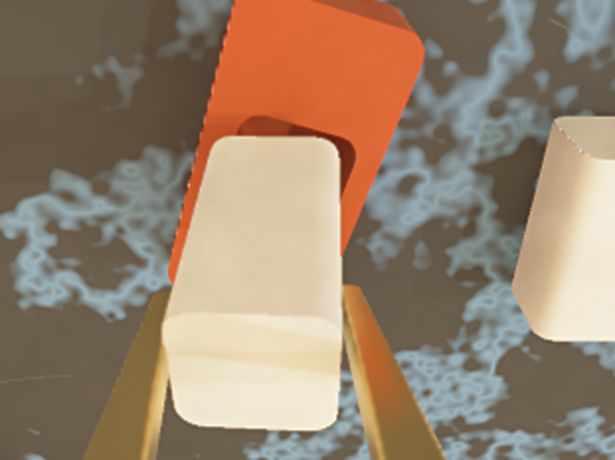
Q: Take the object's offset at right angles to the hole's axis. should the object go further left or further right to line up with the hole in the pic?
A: further right
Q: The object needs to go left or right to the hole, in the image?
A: Right
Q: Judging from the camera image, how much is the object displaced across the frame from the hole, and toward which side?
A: 3.3 mm toward the left
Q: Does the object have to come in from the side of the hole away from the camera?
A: No
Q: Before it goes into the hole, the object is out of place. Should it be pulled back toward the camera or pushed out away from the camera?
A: Pushed out
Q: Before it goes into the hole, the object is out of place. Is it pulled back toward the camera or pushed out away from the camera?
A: Pulled back
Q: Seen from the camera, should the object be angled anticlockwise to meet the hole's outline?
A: No
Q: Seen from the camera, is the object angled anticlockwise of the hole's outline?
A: Yes
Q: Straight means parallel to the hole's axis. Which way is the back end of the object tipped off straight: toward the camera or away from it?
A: The back end is tipped away from the camera.
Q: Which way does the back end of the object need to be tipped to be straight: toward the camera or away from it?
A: The back end needs to be tipped toward the camera.
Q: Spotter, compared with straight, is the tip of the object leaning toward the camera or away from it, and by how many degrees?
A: Toward the camera, 6°
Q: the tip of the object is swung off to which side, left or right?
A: right
